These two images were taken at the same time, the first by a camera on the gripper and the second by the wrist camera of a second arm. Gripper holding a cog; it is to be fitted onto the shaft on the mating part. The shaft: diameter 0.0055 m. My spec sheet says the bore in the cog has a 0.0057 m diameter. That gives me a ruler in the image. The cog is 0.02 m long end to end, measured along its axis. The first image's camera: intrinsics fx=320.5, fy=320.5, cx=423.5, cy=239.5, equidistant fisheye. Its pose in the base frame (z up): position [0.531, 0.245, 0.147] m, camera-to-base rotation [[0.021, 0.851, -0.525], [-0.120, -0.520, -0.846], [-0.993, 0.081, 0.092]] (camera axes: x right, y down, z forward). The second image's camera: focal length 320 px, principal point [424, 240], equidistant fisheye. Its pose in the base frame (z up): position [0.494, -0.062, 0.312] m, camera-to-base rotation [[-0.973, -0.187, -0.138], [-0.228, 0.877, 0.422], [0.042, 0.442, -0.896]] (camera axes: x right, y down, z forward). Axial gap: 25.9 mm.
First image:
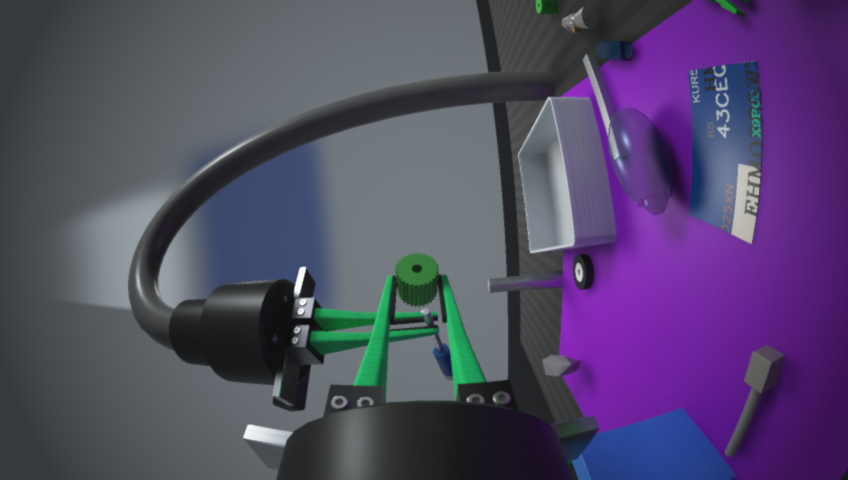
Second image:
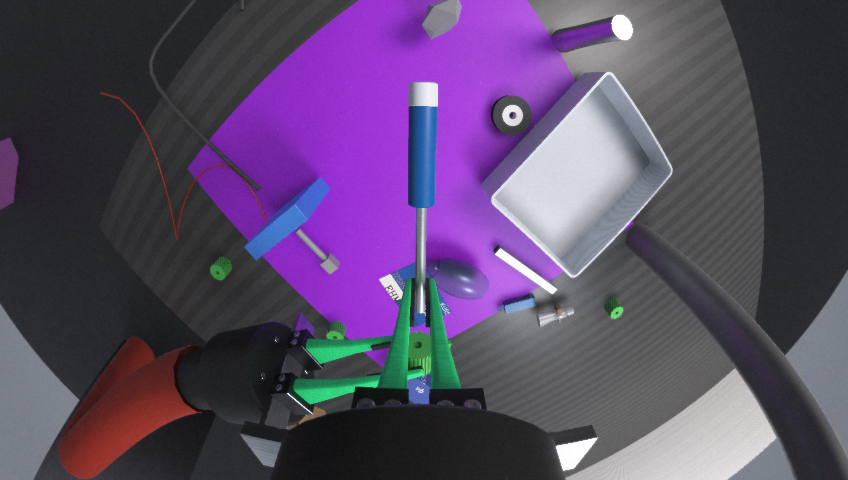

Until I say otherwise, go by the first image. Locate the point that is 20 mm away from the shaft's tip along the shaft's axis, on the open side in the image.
[419, 294]
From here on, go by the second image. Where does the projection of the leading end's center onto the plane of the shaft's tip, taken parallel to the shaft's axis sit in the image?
[417, 310]
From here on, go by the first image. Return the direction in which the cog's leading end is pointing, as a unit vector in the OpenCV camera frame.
[0.00, 0.70, 0.71]
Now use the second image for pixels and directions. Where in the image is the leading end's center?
[417, 344]
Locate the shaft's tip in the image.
[420, 311]
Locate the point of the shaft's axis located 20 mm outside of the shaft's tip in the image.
[419, 338]
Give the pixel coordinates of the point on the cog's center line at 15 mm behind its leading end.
[417, 358]
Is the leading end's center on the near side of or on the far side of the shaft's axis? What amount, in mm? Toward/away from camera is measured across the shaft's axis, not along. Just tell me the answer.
0 mm
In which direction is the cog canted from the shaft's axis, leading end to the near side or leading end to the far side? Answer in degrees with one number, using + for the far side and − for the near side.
-12
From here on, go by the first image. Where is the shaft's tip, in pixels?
[425, 311]
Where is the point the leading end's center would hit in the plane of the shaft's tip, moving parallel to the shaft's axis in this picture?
[426, 313]
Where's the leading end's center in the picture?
[417, 290]
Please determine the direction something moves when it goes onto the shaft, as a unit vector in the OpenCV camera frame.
[0.20, 0.68, 0.71]
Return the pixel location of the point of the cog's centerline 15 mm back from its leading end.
[417, 274]
